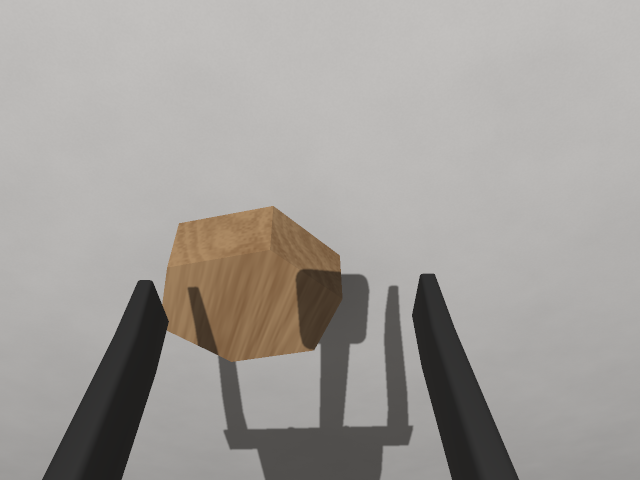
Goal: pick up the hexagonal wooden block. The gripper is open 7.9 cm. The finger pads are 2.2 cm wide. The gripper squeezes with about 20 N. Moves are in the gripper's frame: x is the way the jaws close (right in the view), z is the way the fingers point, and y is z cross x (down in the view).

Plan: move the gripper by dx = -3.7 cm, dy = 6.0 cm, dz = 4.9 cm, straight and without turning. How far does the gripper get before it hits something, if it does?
About 5.9 cm

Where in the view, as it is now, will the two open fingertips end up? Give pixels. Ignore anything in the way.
(135, 298) and (304, 294)

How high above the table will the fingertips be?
0.9 cm

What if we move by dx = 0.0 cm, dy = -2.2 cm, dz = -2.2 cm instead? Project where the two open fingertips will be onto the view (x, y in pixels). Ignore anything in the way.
(120, 322) and (440, 314)

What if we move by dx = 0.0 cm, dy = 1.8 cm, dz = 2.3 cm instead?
(184, 281) and (398, 276)

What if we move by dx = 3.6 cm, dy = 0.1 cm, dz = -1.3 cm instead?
(277, 336) and (546, 330)

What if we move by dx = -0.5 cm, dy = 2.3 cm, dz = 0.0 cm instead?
(162, 343) and (391, 338)

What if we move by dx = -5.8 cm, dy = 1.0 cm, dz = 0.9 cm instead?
(3, 302) and (236, 297)

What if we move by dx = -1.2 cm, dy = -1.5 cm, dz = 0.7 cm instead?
(112, 253) and (378, 247)

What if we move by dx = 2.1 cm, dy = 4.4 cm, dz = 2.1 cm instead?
(251, 326) and (447, 321)
